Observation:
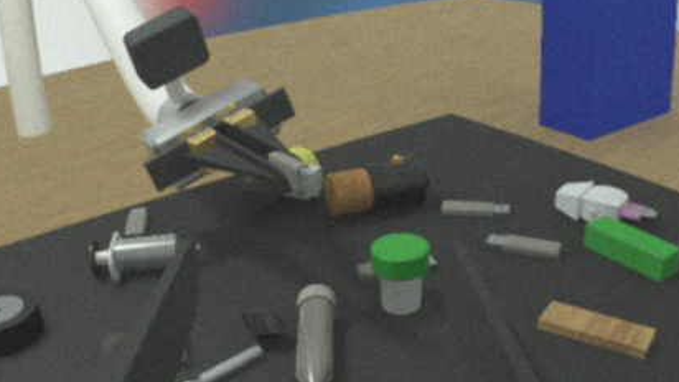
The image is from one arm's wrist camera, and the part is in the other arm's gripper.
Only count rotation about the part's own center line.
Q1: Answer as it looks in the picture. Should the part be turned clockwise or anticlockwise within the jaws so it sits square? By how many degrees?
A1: anticlockwise, 17°
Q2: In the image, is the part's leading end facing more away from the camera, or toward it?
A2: toward
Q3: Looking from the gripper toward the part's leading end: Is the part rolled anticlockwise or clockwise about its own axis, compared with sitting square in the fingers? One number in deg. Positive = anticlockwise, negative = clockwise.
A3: 17
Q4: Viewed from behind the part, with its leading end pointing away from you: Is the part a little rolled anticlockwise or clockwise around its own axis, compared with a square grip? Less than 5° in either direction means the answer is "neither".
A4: anticlockwise
